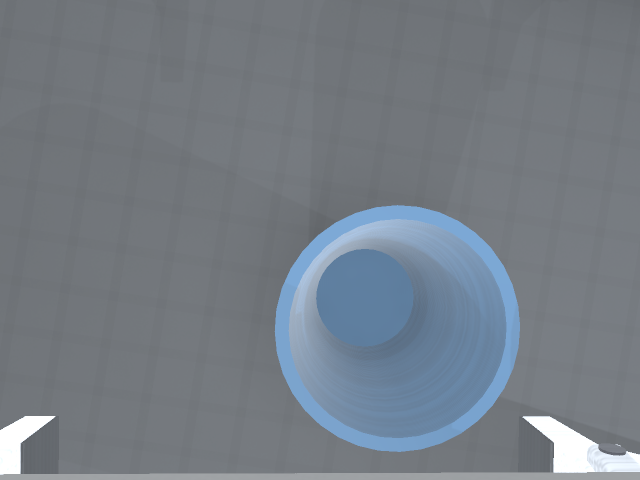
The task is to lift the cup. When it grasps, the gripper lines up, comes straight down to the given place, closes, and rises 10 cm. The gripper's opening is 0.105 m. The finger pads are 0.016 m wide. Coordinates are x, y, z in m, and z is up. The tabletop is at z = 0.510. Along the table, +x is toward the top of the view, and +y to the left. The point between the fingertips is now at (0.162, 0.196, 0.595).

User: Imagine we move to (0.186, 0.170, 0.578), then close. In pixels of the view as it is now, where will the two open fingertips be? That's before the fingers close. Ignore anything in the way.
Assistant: (188, 329) and (587, 332)

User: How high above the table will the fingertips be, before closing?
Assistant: 0.068 m

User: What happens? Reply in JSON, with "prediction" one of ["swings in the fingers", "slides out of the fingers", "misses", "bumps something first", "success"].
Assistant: {"prediction": "success"}

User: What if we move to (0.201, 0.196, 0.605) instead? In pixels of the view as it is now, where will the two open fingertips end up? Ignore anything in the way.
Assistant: (36, 278) and (538, 284)

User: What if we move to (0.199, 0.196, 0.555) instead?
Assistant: (116, 272) and (466, 276)

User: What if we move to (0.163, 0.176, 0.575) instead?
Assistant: (167, 413) and (560, 414)

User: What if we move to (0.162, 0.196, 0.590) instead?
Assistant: (67, 442) and (510, 442)

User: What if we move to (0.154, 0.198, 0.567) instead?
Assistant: (94, 439) and (470, 439)
